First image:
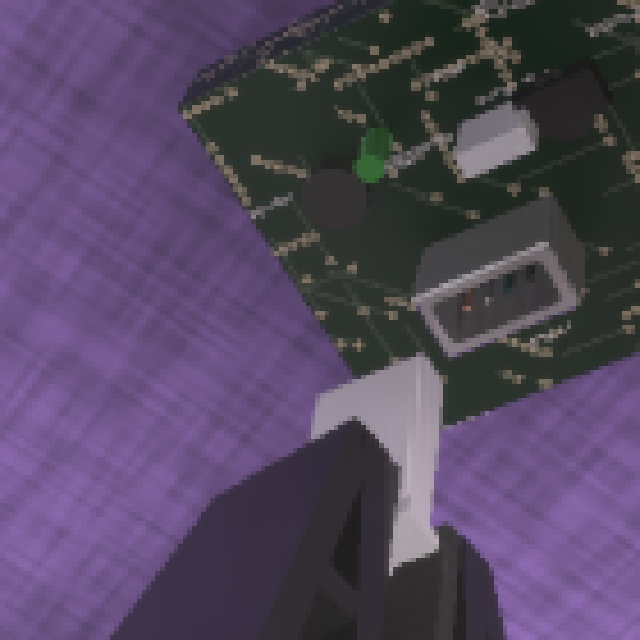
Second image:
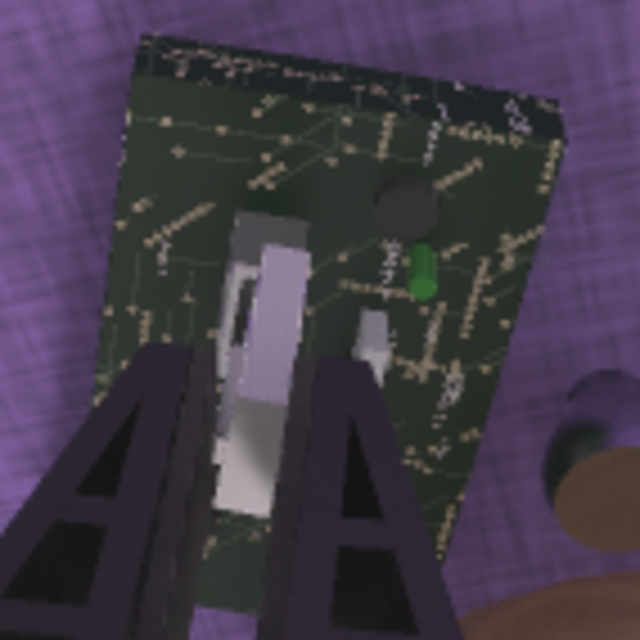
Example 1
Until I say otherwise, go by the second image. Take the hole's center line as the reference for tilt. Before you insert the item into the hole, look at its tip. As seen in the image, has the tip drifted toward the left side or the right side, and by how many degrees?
The right side, 3 degrees
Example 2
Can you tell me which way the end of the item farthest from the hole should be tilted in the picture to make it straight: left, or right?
Right
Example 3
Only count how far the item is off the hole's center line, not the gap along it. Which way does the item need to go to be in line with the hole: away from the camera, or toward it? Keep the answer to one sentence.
It needs to go away from the camera.
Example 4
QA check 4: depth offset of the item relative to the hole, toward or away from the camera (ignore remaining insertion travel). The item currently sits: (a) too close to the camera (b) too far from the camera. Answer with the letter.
a
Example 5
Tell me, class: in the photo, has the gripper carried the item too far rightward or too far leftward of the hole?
It has carried it too far rightward.
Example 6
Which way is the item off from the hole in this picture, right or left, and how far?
Right, 2.0 mm
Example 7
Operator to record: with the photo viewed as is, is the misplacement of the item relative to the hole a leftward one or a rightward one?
Rightward
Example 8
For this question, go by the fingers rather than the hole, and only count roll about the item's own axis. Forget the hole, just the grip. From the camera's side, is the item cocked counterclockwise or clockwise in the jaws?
clockwise
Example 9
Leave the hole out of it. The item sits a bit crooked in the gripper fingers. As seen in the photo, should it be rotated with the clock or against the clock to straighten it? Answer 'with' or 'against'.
against
